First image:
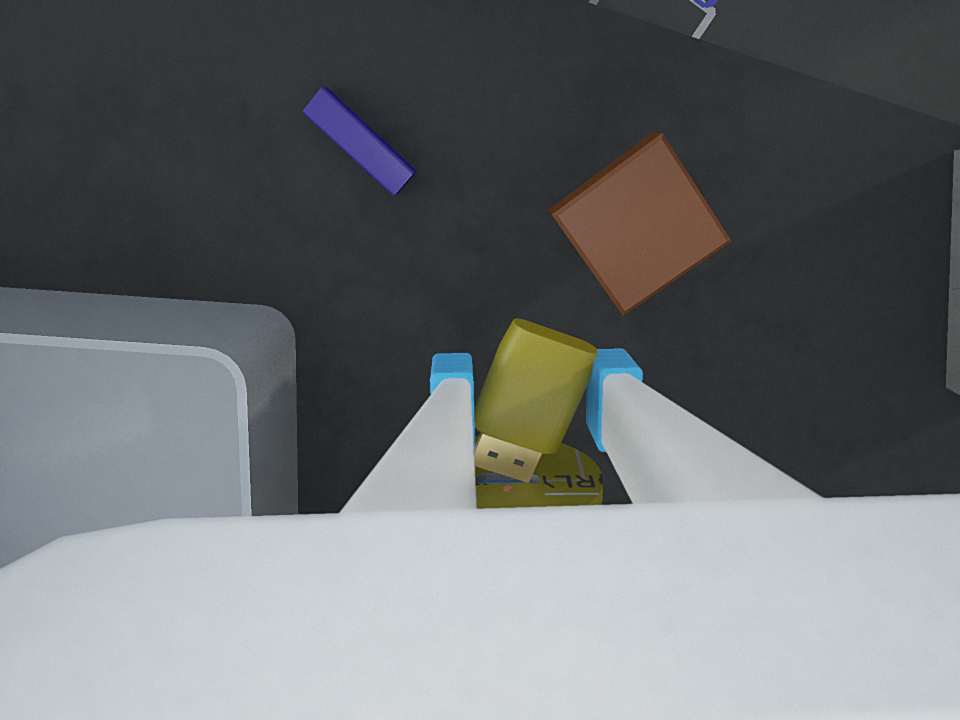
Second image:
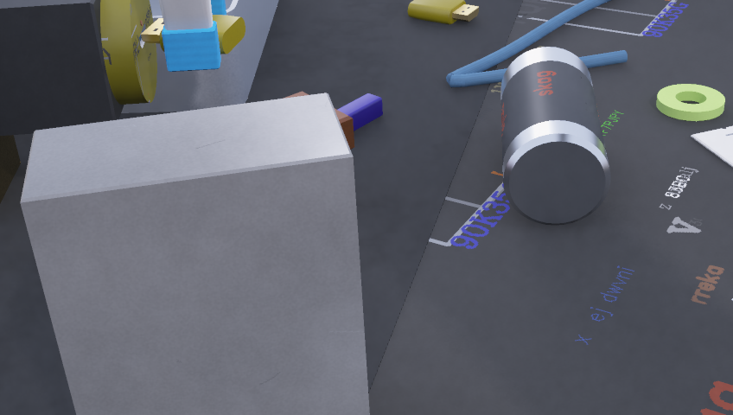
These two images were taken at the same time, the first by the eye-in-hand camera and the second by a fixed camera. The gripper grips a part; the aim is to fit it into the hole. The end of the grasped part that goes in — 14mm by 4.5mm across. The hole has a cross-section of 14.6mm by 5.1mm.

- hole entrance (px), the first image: [507, 478]
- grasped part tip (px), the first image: [498, 469]
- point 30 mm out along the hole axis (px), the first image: [506, 352]
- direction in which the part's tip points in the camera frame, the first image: [-0.34, 0.88, 0.33]
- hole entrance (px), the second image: [143, 36]
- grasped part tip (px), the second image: [150, 31]
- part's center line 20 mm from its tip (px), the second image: [199, 33]
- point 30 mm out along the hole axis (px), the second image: [224, 31]
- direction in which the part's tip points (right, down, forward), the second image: [-0.94, -0.10, 0.32]
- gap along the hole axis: 3 mm
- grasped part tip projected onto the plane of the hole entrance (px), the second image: [143, 32]
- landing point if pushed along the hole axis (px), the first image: [498, 480]
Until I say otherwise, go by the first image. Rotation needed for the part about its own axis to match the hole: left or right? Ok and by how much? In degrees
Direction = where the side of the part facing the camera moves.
2.9° left
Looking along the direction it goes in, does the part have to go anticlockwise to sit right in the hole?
No
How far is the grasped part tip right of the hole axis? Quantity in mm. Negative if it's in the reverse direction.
-2
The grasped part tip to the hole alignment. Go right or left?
right
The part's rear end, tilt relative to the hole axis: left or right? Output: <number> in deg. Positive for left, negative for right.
-21.5
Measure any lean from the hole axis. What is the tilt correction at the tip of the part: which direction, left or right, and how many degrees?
Right, 21.5°
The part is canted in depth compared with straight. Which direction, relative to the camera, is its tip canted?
Away from the camera
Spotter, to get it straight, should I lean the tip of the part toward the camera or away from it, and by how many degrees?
Toward the camera, 2.1°
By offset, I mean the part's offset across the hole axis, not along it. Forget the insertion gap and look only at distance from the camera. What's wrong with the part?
Too close to the camera.
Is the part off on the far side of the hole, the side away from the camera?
No
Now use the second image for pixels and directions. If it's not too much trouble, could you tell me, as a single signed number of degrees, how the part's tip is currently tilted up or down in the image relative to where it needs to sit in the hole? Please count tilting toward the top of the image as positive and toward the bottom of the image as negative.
+5.6°
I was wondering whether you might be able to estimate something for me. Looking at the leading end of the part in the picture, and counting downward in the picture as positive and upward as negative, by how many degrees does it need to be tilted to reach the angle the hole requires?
+5.6°
